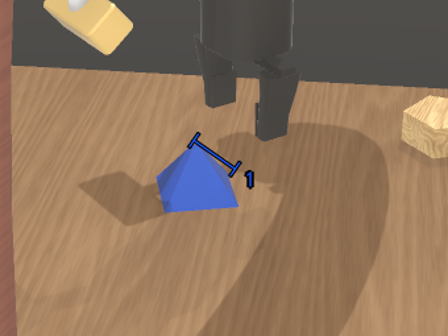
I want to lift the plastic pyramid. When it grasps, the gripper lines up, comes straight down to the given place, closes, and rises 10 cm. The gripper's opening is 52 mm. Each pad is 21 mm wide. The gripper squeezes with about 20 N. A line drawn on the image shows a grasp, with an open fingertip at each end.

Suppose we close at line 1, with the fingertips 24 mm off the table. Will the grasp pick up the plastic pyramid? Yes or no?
No
